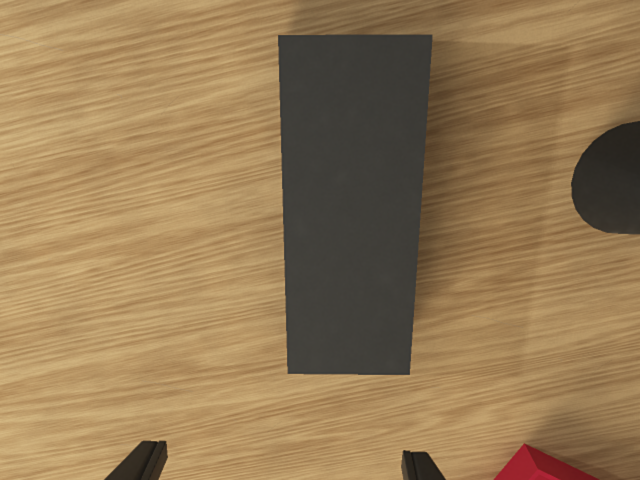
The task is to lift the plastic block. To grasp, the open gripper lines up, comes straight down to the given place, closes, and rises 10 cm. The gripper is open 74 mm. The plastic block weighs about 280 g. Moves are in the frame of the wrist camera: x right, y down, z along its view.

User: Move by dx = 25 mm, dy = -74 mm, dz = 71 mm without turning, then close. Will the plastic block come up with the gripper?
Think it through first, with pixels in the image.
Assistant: Open fingertips: (270, 223) and (429, 228)
Their height above the table: 27 mm
Way in: clear.
The fingers overlap it by 5 mm from their tips.
Width at the pads: 61 mm
Once gripped, the pads press on it head-on.
Weight: about 280 g
Center of mass: (350, 215), 3 mm horizontally from the middle of where it's gripped
The pads can hold that.
Answer: Yes.

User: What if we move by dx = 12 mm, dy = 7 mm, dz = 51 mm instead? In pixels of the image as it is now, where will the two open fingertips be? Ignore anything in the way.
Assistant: (233, 411) and (408, 418)

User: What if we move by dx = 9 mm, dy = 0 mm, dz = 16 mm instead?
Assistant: (208, 428) and (419, 436)

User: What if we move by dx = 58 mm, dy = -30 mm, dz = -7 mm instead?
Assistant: (353, 358) and (600, 367)
